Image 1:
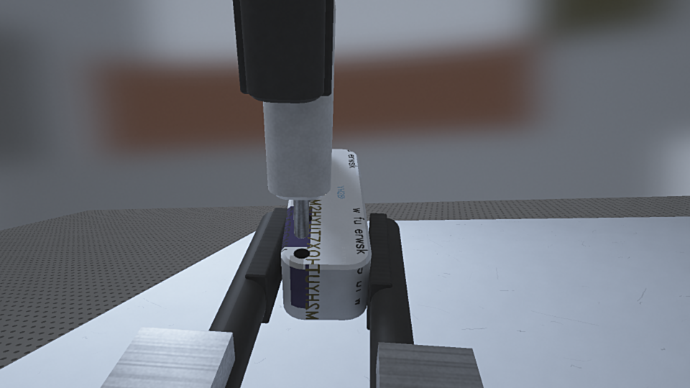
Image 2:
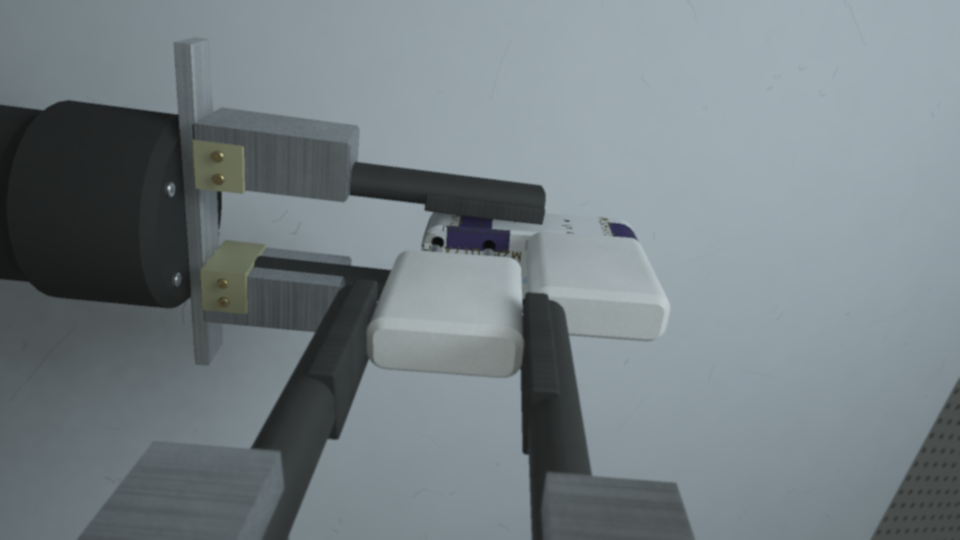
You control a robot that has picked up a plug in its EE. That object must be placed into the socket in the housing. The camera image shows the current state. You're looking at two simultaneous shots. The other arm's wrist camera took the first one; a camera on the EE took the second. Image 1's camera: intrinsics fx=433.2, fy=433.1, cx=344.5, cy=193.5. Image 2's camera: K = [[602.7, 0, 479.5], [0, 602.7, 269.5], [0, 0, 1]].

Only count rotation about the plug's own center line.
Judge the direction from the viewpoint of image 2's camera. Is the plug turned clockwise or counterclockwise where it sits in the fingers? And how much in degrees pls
0 degrees
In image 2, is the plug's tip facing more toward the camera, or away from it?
Away
